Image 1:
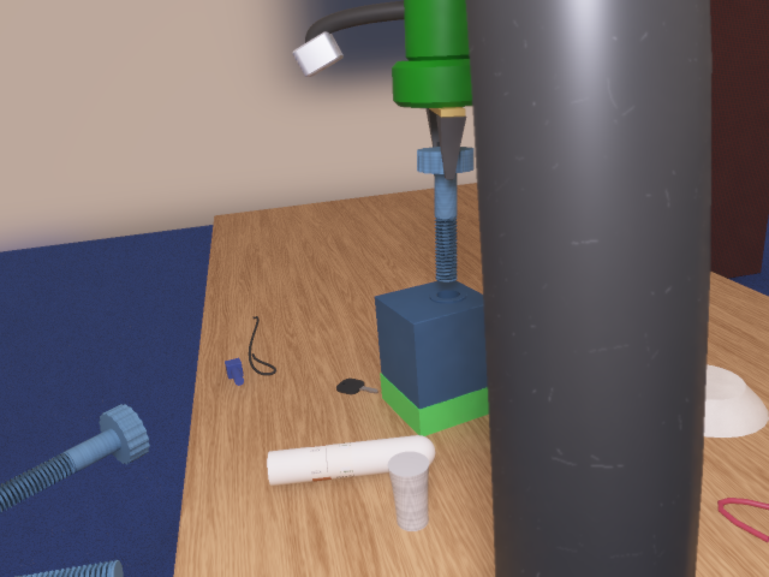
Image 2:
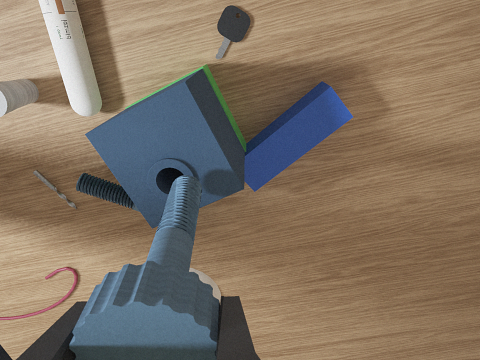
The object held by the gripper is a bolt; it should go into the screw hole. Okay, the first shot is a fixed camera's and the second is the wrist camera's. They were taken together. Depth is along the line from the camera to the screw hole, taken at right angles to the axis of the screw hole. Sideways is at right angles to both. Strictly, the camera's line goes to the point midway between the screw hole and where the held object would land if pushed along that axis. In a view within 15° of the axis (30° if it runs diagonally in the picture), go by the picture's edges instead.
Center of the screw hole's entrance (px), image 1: (448, 294)
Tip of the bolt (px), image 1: (446, 279)
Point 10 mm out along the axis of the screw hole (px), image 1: (447, 283)
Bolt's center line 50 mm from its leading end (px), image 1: (445, 224)
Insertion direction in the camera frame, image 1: [0.08, 0.93, 0.35]
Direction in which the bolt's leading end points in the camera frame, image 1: [0.04, 0.95, 0.30]
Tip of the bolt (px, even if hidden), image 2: (187, 187)
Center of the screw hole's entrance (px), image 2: (171, 181)
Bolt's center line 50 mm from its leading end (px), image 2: (175, 234)
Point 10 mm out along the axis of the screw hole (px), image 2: (167, 188)
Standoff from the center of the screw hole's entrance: 9.7 mm
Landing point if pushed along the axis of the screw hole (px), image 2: (189, 181)
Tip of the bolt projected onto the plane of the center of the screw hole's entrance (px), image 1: (446, 289)
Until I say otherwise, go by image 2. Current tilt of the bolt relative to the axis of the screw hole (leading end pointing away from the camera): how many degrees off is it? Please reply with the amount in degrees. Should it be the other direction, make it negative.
-1
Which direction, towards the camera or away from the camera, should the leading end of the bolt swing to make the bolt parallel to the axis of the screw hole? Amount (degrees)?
Away, 1 degree
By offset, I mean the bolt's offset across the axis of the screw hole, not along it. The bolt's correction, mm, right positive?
-11.3 mm
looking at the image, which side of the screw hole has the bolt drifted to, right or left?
right
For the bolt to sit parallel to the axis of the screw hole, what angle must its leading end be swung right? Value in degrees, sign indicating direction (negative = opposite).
3
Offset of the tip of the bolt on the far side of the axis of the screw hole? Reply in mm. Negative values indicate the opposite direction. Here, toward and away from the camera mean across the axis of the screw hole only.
-5.6
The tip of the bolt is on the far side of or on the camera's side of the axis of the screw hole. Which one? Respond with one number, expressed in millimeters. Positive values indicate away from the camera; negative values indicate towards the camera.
-5.6
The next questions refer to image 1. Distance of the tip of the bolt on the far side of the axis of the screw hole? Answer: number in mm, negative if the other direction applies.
12.6
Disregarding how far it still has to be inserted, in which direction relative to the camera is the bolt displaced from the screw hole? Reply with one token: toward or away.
away
